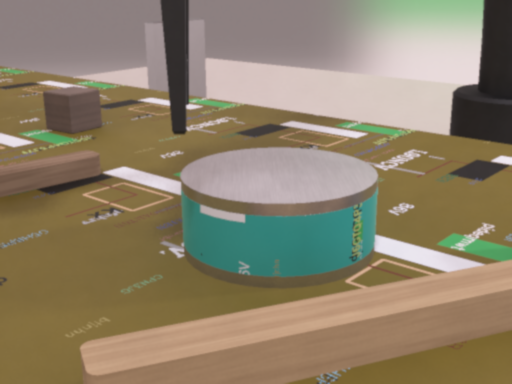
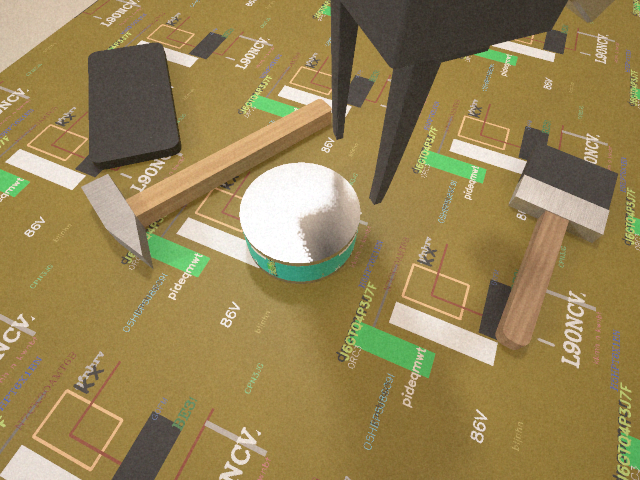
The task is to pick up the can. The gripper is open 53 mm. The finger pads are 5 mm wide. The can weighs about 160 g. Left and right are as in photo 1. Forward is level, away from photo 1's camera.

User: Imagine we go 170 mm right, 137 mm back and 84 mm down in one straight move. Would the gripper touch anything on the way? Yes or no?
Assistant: Yes
